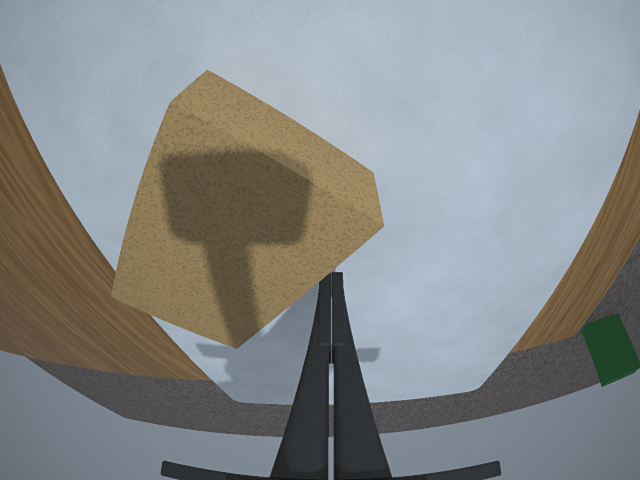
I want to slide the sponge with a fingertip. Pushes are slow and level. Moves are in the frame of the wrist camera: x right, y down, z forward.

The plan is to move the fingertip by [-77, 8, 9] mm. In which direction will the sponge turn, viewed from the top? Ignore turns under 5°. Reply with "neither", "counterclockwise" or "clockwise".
clockwise

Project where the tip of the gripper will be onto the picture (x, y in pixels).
[186, 293]

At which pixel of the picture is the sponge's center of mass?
[219, 242]

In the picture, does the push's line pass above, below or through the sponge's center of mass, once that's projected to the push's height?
Below it

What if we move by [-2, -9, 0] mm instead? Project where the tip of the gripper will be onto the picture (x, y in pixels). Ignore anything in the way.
[326, 264]
